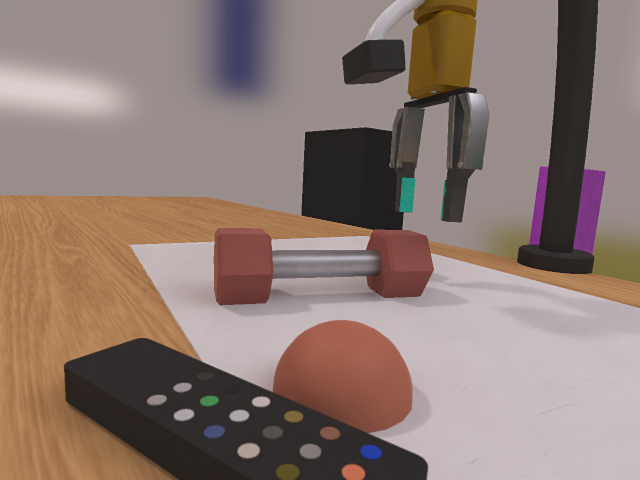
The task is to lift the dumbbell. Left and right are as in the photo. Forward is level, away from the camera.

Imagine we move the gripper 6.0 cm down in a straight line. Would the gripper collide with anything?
Yes
